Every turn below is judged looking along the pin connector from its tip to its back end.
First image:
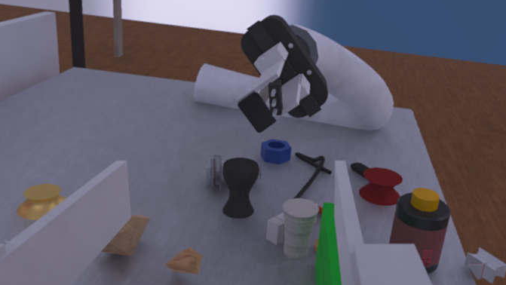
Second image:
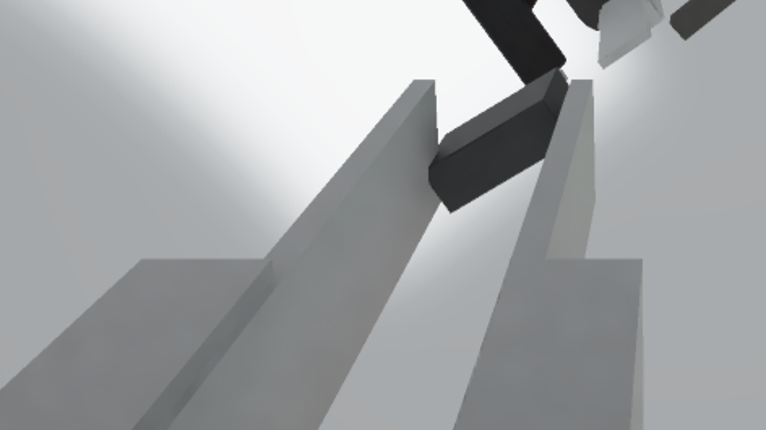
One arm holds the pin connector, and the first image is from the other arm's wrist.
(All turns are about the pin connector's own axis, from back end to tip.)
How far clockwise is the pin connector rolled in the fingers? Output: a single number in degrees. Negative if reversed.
+32
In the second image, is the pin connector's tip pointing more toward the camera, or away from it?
Away
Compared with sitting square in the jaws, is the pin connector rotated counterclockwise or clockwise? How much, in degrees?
Clockwise, 32°
